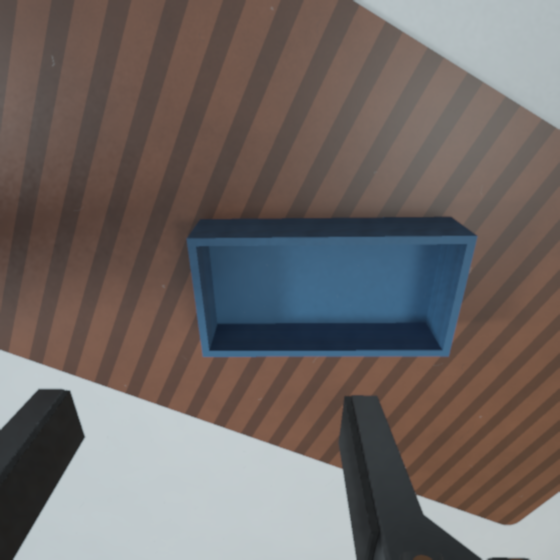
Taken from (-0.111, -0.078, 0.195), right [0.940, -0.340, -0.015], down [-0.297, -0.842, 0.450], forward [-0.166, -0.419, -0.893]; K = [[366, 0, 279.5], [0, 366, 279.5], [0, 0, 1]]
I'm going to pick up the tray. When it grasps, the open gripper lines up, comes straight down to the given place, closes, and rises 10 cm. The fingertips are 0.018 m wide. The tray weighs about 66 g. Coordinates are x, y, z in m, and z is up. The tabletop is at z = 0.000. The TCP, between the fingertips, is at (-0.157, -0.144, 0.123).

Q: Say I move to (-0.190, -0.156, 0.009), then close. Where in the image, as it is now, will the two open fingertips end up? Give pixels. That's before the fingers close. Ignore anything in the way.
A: (141, 287) and (263, 289)

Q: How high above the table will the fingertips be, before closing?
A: 0.009 m

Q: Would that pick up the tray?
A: Yes.

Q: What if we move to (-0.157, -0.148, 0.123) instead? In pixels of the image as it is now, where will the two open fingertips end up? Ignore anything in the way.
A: (87, 423) and (344, 429)
